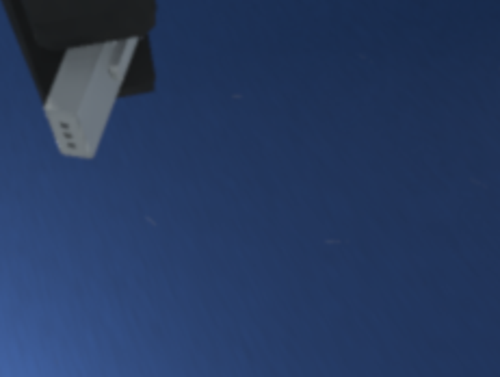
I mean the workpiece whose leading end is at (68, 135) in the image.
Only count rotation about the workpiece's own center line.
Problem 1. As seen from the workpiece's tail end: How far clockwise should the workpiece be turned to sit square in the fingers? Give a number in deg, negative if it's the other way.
-11

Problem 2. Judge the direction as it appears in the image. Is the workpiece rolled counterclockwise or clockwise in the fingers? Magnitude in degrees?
11 degrees counterclockwise
